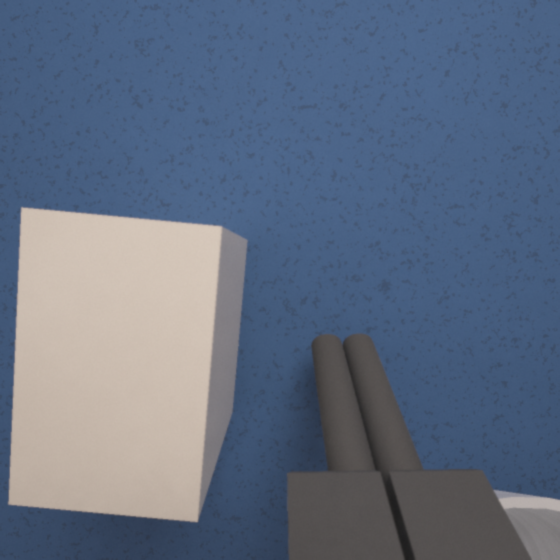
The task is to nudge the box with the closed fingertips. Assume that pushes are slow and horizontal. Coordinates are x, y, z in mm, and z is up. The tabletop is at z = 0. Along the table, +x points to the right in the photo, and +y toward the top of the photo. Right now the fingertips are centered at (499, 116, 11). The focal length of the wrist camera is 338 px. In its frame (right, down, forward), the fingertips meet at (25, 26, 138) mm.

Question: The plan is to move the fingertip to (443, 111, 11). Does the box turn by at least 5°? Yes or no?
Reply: Yes

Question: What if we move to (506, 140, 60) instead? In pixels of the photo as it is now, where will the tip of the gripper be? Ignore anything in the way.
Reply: (406, 302)

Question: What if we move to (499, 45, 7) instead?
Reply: (338, 503)
